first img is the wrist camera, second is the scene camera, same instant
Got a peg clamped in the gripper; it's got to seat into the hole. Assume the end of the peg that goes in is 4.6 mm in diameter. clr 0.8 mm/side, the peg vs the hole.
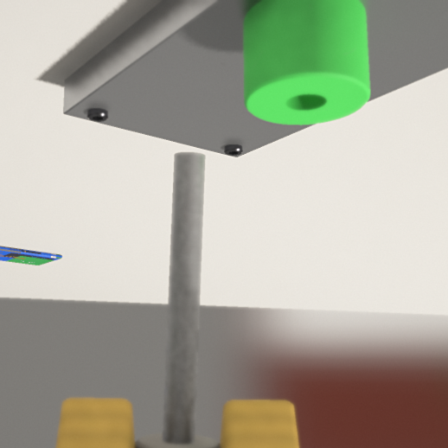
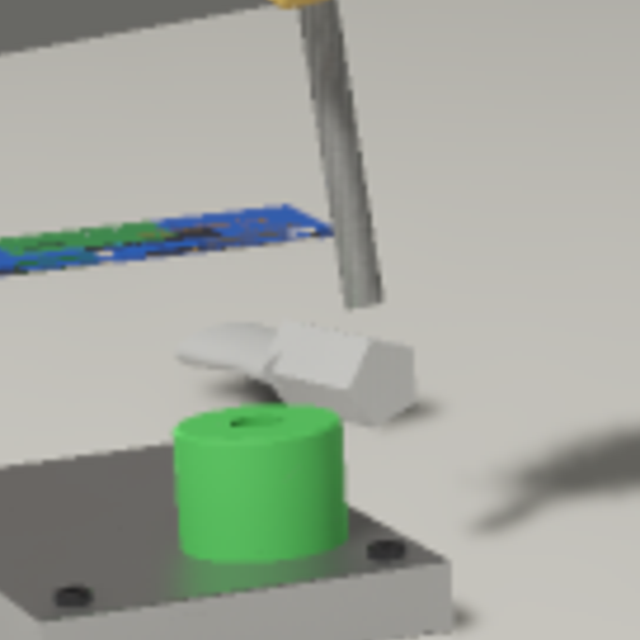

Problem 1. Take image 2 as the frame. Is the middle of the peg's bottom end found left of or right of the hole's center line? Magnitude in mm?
Right, 13.1 mm
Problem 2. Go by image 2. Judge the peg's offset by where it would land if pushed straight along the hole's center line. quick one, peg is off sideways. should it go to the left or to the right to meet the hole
to the left
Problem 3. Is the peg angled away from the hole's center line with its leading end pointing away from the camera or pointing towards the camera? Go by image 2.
Towards
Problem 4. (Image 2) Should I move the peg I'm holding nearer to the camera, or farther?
I should move it nearer.
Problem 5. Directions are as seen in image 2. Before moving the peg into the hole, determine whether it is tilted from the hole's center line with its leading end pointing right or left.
Right
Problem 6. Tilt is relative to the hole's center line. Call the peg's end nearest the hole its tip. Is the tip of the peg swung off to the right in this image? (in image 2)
Yes.
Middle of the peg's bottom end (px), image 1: (189, 155)
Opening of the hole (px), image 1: (306, 102)
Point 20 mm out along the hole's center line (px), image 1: (310, 227)
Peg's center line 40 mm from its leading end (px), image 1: (178, 427)
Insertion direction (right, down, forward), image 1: [0.01, -0.98, 0.22]
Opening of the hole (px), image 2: (256, 421)
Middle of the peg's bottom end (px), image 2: (364, 306)
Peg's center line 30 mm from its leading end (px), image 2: (323, 43)
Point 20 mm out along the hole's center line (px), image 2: (245, 245)
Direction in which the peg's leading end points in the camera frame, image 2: [0.16, 0.97, 0.19]
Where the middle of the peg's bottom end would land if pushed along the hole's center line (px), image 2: (369, 391)
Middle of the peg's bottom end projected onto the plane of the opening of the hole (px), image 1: (190, 93)
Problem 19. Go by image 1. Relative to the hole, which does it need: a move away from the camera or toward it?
away
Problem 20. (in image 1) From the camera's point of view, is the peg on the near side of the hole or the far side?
The near side.
